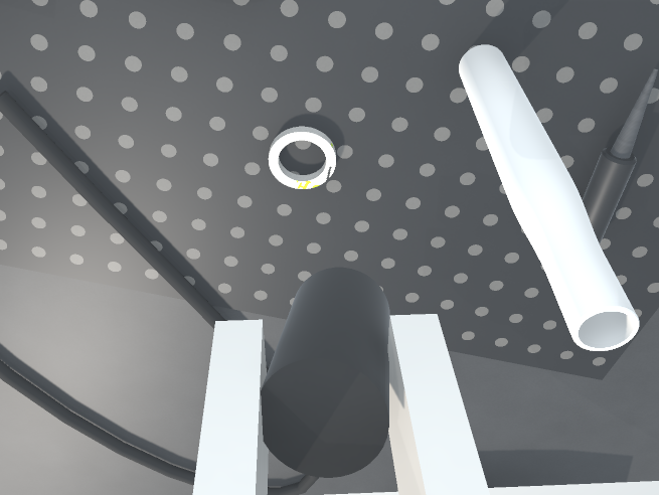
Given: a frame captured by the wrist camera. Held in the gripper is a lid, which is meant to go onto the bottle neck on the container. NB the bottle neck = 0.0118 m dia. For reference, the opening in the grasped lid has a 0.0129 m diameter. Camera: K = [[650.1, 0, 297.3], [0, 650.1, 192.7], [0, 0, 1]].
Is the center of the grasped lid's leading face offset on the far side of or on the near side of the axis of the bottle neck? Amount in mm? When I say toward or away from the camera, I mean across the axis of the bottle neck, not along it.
24.9 mm to the near side
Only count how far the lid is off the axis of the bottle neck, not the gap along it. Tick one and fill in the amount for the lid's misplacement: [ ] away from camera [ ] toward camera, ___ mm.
Toward camera, 24.9 mm
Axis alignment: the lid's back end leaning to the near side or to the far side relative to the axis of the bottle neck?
Near side
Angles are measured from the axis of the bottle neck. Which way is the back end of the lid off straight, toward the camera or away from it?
Toward the camera, by 22°.
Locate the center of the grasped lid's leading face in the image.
(341, 312)
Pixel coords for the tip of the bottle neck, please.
(605, 330)
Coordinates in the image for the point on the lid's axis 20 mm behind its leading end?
(330, 372)
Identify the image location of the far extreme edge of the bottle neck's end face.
(608, 351)
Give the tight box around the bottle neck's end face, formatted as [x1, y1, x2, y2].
[572, 307, 639, 351]
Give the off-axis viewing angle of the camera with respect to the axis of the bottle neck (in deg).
51
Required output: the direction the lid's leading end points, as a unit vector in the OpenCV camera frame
[0.14, -0.24, 0.96]
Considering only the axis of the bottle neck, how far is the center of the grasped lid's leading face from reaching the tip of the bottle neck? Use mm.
6.8 mm
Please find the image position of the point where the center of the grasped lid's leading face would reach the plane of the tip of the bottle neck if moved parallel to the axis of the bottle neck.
(340, 284)
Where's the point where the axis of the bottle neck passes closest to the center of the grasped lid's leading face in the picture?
(619, 359)
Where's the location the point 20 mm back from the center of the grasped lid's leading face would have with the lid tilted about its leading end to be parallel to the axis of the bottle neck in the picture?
(343, 414)
